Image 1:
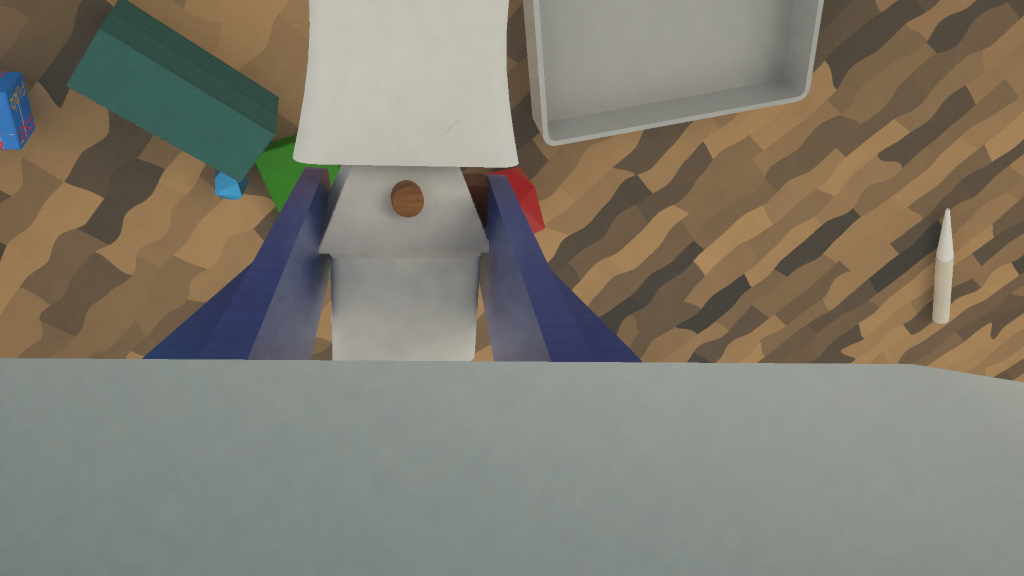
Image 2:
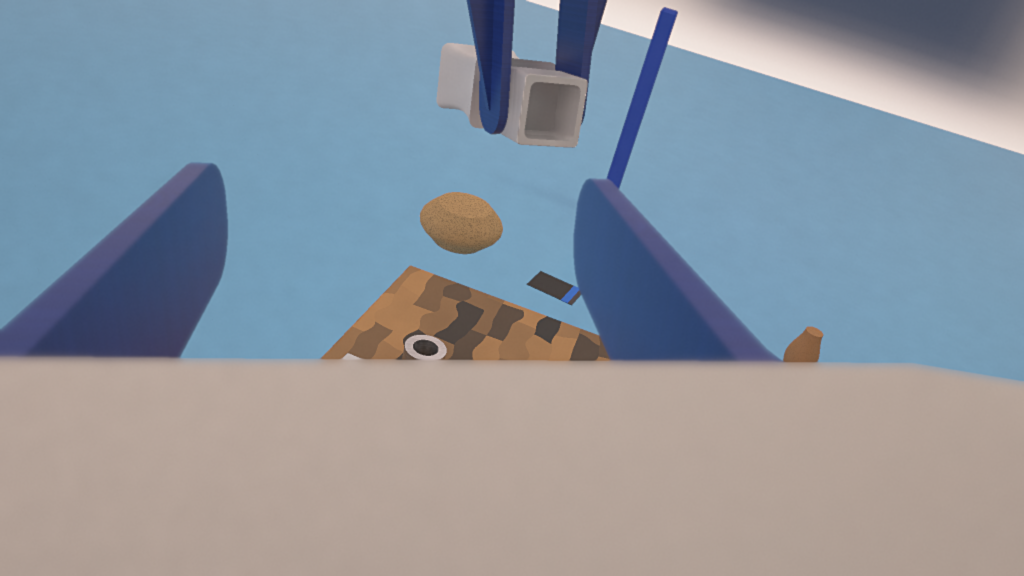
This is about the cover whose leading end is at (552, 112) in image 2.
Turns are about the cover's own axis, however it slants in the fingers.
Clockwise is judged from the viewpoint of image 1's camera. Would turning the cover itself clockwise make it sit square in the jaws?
yes
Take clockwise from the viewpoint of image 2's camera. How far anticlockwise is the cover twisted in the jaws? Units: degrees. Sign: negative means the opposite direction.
-5
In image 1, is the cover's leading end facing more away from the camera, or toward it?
away
